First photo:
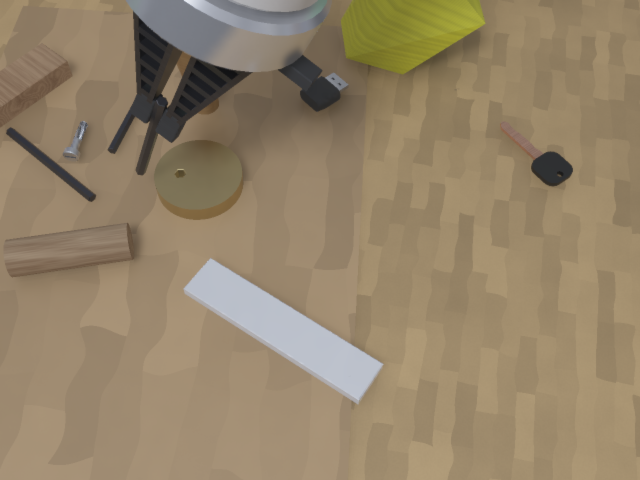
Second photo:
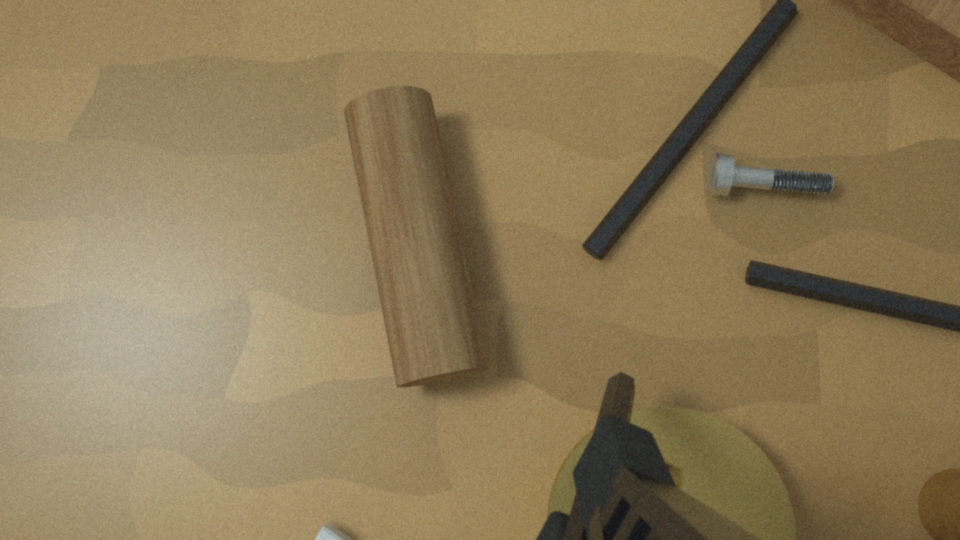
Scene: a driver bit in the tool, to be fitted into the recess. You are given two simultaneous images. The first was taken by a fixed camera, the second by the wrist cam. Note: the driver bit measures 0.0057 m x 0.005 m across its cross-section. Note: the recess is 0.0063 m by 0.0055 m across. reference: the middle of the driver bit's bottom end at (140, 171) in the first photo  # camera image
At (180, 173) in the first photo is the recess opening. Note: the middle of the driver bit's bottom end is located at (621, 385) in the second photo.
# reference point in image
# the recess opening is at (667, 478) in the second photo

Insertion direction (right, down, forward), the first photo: [-0.02, 0.54, 0.84]

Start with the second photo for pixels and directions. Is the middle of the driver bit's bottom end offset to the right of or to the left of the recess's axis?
Left
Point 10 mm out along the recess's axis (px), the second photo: (676, 481)
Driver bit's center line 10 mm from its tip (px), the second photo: (618, 400)
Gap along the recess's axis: 14.3 mm
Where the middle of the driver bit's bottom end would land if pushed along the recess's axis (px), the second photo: (614, 388)
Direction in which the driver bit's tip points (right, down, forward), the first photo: [-0.34, 0.34, 0.87]
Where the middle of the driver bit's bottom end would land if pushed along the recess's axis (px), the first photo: (145, 186)

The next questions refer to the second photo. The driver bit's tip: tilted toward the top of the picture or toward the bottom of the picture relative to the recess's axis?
Up

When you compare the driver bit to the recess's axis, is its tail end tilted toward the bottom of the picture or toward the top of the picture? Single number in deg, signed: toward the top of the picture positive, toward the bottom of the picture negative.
-19
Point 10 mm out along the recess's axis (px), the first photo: (177, 162)

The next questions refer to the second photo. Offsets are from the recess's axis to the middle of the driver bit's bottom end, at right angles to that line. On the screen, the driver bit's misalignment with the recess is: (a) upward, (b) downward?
(a) upward

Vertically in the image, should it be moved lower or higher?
Lower
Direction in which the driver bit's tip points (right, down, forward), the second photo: [0.23, -0.15, 0.96]
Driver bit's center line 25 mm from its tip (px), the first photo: (146, 150)

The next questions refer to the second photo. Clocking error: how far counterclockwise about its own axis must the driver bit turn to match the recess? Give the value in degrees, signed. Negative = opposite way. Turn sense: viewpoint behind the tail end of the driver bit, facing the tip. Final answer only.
1

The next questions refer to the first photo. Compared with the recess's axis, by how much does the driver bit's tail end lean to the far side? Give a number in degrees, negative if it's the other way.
-16
